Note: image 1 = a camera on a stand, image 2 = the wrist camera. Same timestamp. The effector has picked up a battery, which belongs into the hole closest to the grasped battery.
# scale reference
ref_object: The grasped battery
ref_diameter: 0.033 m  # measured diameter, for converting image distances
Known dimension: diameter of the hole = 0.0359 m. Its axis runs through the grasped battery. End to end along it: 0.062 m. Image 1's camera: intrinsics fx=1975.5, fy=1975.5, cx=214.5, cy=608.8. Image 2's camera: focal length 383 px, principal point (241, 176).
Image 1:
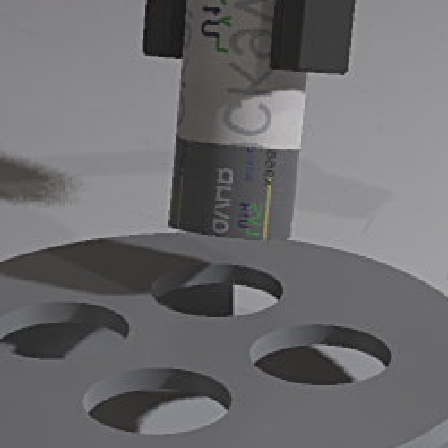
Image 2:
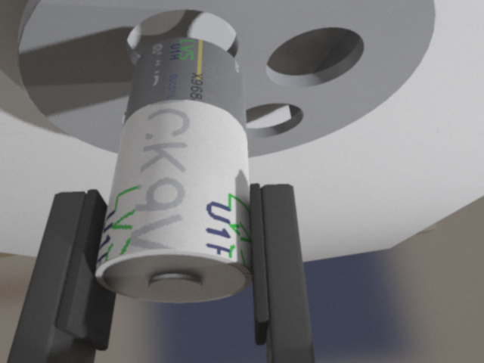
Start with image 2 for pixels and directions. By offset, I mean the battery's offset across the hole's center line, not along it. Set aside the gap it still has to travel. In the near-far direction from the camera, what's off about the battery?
It's too near the camera.

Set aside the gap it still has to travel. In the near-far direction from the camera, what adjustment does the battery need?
Move it farther from the camera.

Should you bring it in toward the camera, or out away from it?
Out away from it

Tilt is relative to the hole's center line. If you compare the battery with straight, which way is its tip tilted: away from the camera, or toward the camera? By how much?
Away from the camera, 15.3 degrees

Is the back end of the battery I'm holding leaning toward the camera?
Yes.

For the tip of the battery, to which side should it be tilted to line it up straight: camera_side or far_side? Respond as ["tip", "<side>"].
["tip", "camera_side"]

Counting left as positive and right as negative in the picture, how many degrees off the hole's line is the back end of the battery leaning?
7.1°

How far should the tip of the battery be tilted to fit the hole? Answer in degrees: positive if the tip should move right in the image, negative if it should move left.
-7.1°

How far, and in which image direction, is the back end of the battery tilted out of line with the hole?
7.1° to the left

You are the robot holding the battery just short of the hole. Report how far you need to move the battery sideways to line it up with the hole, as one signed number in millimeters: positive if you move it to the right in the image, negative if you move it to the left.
-0.6 mm

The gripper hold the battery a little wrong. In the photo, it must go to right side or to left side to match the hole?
Left side

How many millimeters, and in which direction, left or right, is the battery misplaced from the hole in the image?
0.6 mm, right
